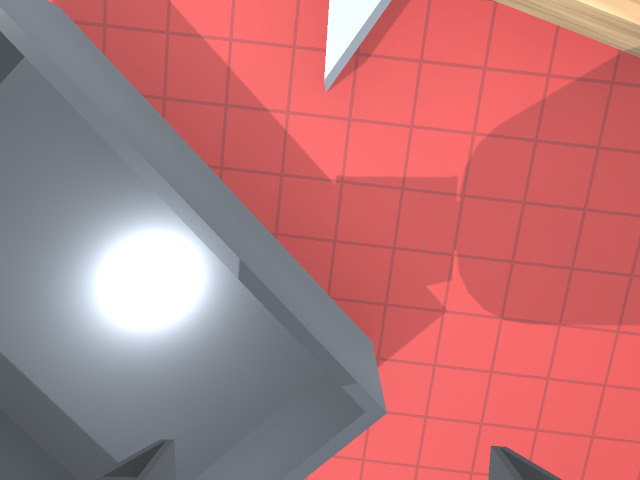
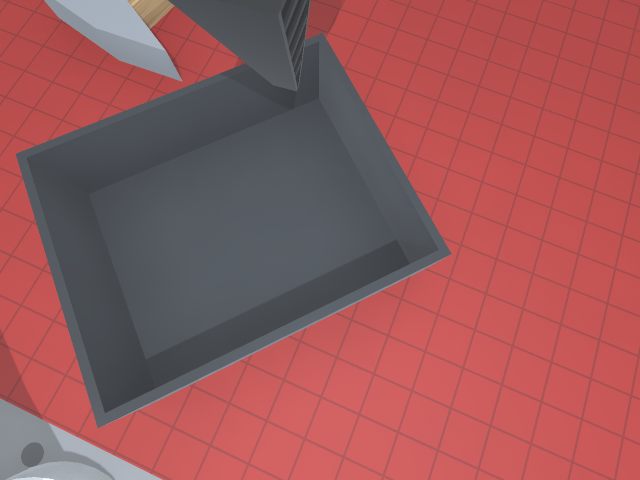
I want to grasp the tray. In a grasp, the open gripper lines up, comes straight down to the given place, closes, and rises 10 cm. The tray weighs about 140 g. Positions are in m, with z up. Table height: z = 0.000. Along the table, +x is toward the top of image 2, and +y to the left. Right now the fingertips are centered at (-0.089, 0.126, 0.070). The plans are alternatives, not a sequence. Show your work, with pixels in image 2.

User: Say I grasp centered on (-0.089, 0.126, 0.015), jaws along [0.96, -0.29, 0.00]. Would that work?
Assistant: Open fingertips: (295, 148) and (329, 51)
Their height above the table: 0.015 m
Way in: clear.
The fingers overlap it by 0.033 m from their tips.
Width at the pads: 0.014 m
Once gripped, the pads press on it about 20° from head-on.
Weight: about 140 g
Center of mass: (241, 222), 0.095 m horizontally from the middle of where it's gripped
The pads can hold that.
Answer: Yes

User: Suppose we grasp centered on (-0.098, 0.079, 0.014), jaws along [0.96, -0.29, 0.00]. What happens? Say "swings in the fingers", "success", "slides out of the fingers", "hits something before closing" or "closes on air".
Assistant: Open fingertips: (379, 164) and (407, 65)
Their height above the table: 0.014 m
Way in: a finger hits the tray at (380, 131).
Answer: hits something before closing

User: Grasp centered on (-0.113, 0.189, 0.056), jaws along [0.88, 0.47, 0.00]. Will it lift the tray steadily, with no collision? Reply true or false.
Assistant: Open fingertips: (144, 31) and (202, 146)
Their height above the table: 0.056 m
Way in: clear.
Between the pads: nothing. They close 0.008 m short of it.
Answer: false
